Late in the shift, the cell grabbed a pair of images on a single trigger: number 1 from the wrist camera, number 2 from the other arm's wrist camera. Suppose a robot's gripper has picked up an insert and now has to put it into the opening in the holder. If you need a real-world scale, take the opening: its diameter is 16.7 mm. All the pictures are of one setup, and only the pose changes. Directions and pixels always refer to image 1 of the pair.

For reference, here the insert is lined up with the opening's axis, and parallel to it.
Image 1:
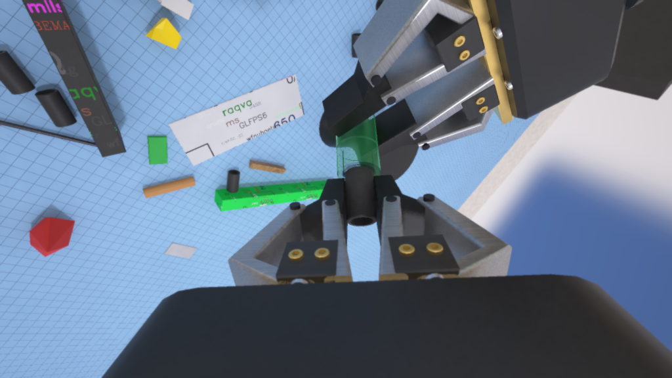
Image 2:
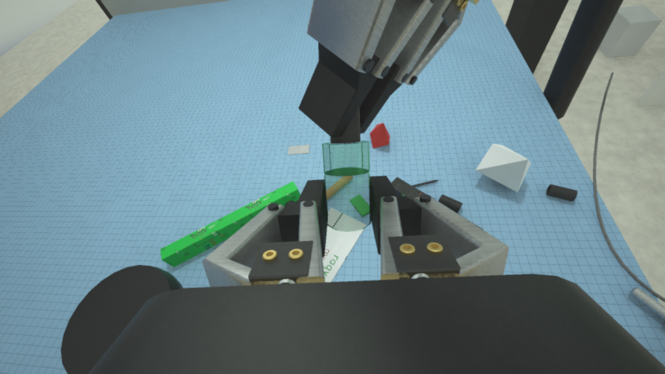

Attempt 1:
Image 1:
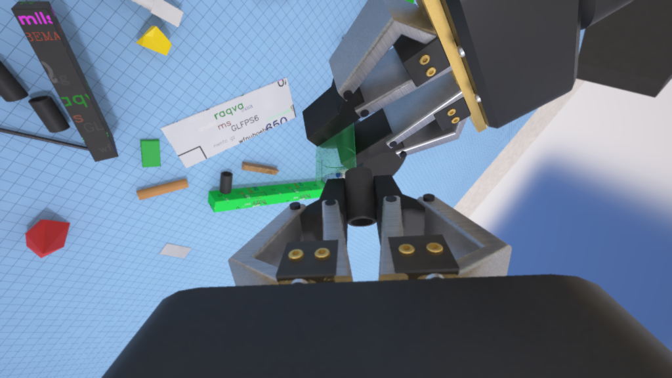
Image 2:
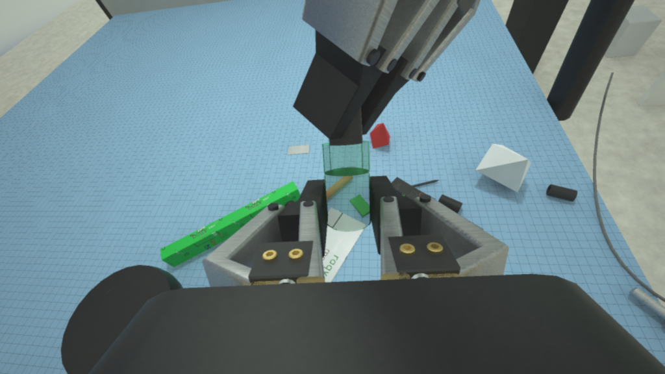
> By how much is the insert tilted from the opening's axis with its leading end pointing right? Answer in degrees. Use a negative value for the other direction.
-0.1
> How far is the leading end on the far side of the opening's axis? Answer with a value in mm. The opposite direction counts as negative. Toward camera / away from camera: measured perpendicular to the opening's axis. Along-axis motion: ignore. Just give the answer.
-7.9
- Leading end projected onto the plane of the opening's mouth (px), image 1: (358,173)

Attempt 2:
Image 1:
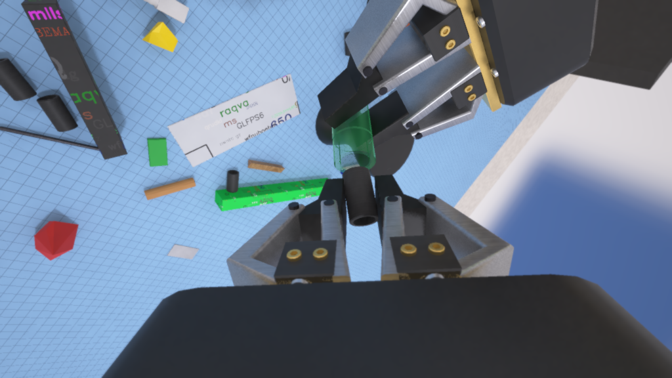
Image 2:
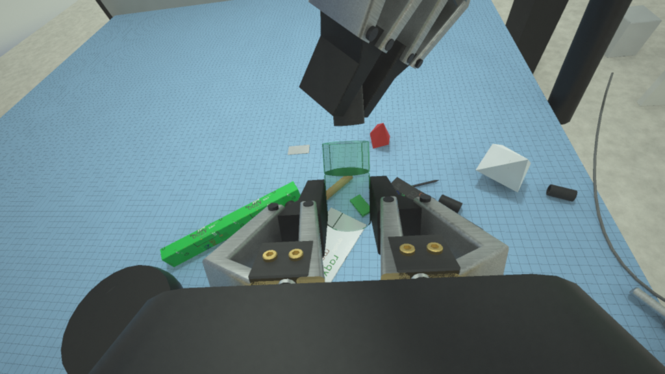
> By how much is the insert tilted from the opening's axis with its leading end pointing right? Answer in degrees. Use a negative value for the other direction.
-4.0
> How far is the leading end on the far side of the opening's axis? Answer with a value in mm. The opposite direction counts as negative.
-2.5
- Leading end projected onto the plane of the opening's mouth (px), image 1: (354,160)

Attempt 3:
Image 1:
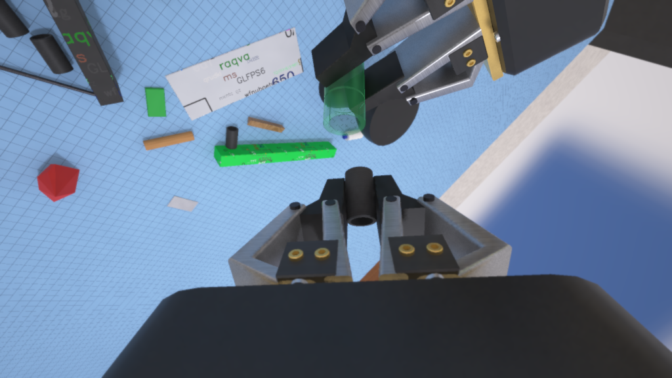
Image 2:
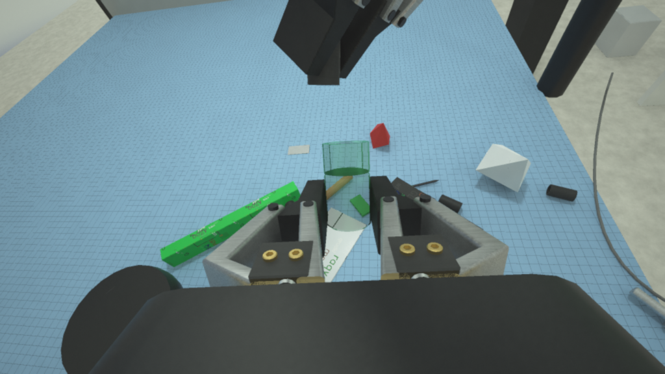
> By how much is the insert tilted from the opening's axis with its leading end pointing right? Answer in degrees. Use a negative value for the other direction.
-2.5
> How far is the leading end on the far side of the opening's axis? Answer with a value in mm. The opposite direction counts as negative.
5.7
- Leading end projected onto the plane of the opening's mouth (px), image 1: (358,129)

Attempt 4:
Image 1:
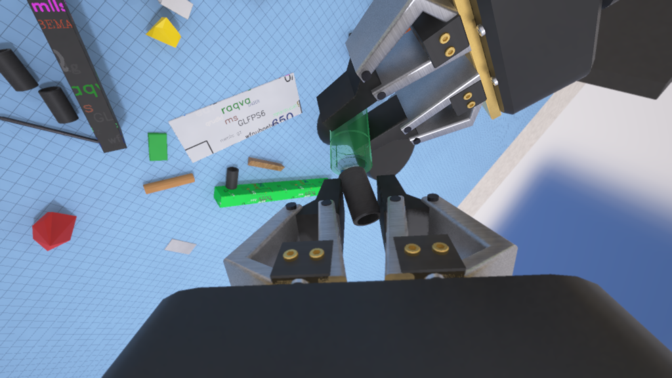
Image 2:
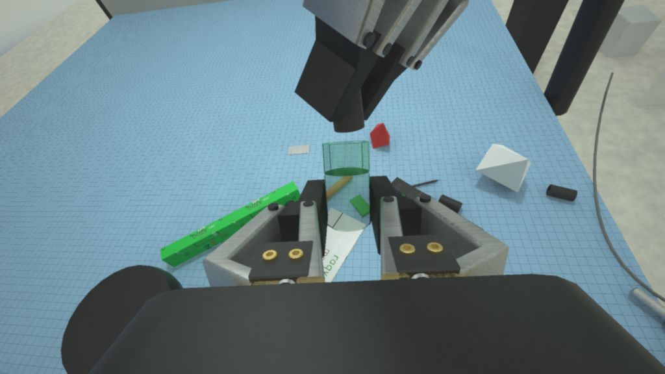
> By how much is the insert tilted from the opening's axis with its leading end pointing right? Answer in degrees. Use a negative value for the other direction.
-14.6
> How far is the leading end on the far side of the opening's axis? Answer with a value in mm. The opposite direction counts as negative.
-2.6
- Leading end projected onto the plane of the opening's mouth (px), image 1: (351,163)

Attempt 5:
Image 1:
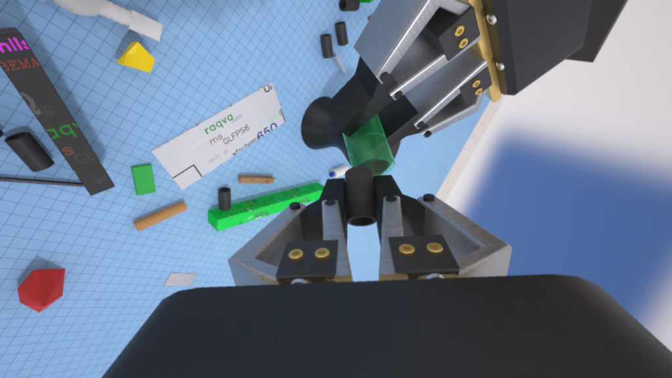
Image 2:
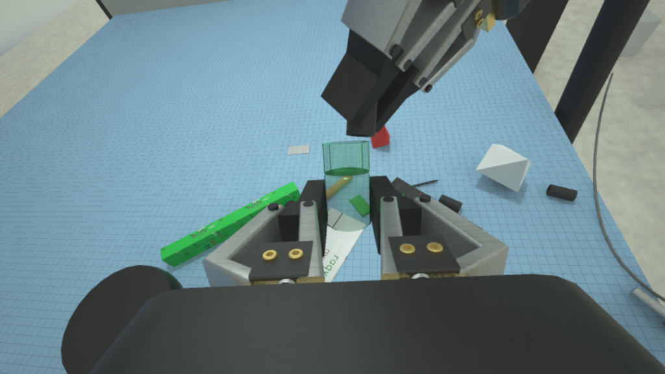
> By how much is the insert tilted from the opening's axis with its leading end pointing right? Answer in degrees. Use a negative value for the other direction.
10.3
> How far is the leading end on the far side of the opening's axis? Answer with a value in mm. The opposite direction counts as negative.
-5.0
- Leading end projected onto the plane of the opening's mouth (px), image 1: (357,169)
